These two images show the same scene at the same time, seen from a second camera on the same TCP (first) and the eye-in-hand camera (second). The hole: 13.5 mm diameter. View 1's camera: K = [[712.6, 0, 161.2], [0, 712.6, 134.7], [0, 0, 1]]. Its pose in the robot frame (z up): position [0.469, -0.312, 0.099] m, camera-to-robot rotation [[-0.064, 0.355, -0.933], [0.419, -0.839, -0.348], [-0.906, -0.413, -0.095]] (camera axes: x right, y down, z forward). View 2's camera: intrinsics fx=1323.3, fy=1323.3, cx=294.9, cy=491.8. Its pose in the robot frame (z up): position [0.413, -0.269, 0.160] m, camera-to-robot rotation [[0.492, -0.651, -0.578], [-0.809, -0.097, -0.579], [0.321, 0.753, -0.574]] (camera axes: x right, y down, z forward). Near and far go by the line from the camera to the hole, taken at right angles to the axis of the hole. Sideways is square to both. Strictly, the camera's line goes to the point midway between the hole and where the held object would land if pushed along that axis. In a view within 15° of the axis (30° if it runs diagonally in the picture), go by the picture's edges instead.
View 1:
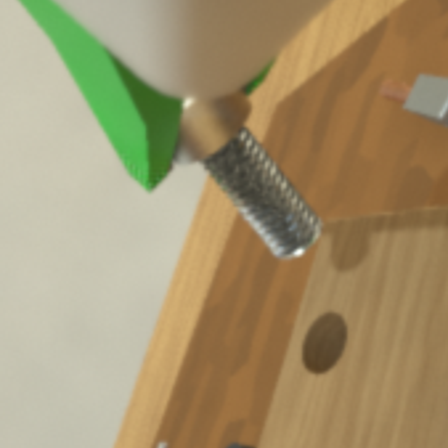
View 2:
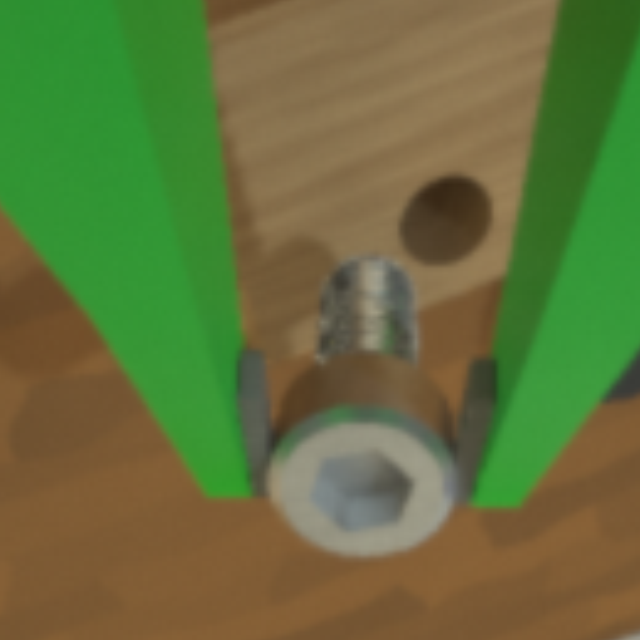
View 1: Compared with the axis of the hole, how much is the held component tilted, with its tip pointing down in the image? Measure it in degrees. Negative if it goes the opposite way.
19
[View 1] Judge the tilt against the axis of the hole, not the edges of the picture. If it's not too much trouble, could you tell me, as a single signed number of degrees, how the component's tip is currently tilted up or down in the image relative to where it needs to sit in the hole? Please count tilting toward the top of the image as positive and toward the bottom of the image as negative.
-19°
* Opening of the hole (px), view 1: [323, 342]
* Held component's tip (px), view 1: [299, 238]
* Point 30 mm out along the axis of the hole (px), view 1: [209, 284]
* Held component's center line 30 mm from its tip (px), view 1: [211, 130]
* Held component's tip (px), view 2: [368, 294]
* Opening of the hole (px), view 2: [446, 221]
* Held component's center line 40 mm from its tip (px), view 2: [361, 487]
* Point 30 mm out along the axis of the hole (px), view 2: [536, 332]
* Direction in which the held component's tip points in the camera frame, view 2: [0.06, -0.59, 0.80]
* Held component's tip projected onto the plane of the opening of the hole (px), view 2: [330, 236]
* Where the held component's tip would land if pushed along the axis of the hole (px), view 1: [357, 271]
